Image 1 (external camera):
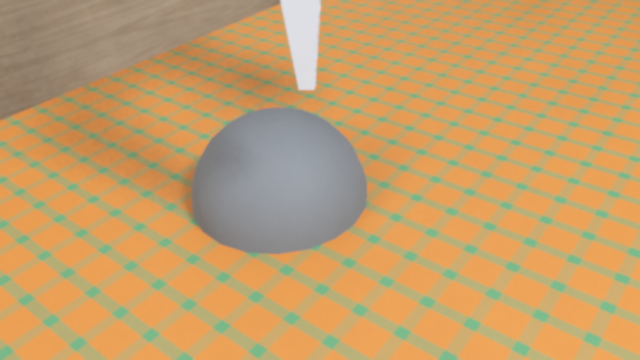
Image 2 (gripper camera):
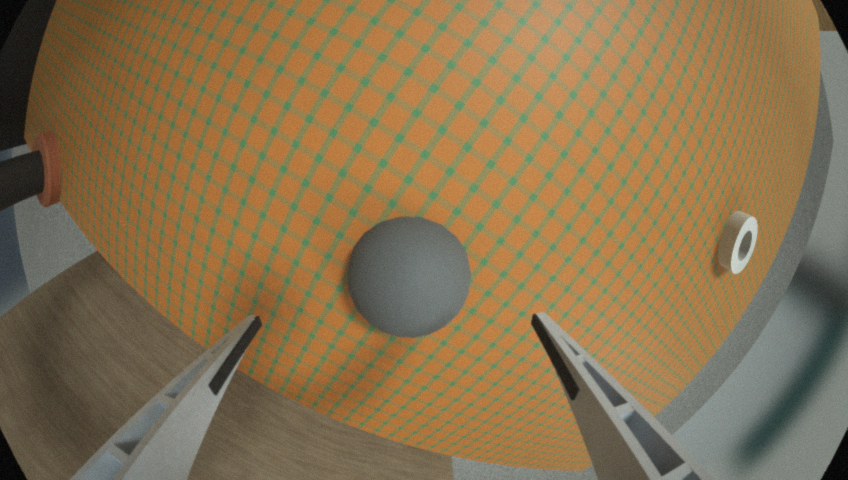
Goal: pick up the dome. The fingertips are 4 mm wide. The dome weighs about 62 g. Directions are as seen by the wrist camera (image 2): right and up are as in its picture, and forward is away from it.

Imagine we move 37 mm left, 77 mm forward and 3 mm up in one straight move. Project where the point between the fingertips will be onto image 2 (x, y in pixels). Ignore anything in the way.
[345, 283]

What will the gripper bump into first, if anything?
The dome

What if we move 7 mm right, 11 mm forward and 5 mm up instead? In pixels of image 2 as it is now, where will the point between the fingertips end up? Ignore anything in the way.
[413, 305]

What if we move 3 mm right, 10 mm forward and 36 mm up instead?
[400, 220]
